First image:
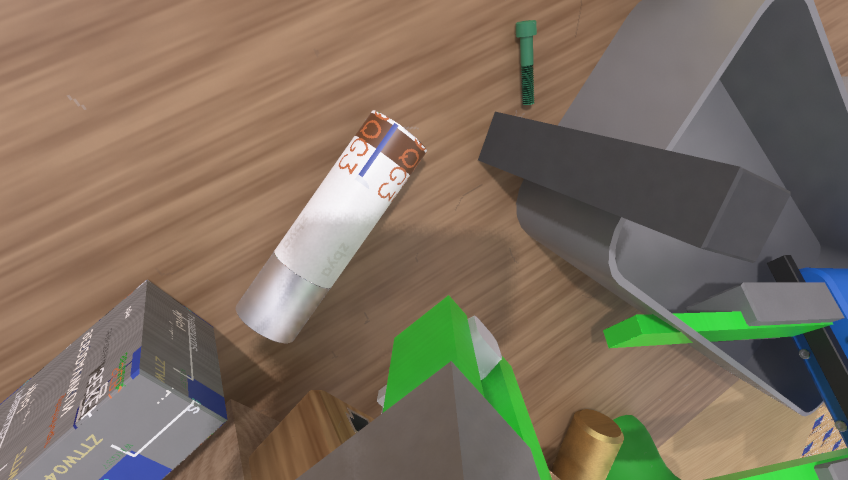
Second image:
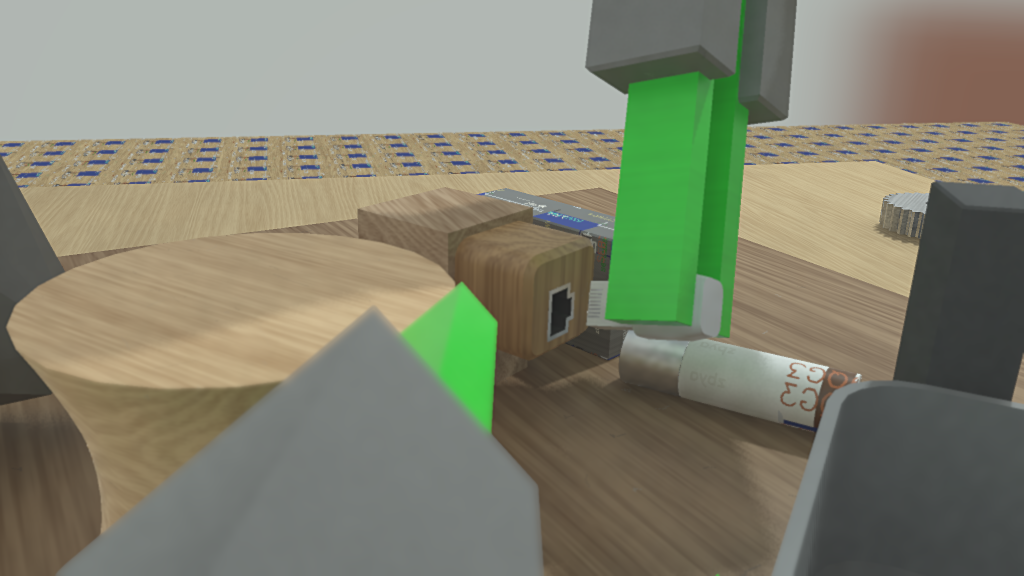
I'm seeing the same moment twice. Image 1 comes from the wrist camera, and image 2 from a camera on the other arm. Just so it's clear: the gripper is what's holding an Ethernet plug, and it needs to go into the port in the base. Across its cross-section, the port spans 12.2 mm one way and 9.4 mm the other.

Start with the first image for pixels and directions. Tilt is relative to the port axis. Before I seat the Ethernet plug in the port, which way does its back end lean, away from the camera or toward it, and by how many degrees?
Toward the camera, by 10.1 degrees.
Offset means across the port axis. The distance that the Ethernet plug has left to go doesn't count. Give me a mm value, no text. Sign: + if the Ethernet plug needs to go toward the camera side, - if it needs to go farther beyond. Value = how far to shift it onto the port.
-4
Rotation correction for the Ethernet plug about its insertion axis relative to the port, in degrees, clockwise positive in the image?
-25.2
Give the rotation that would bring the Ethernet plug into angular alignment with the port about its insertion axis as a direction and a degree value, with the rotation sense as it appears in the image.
anticlockwise 25.2 deg
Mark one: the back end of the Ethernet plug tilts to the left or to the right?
right
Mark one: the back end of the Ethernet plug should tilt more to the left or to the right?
left
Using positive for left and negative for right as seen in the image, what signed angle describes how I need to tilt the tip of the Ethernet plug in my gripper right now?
-9.8°
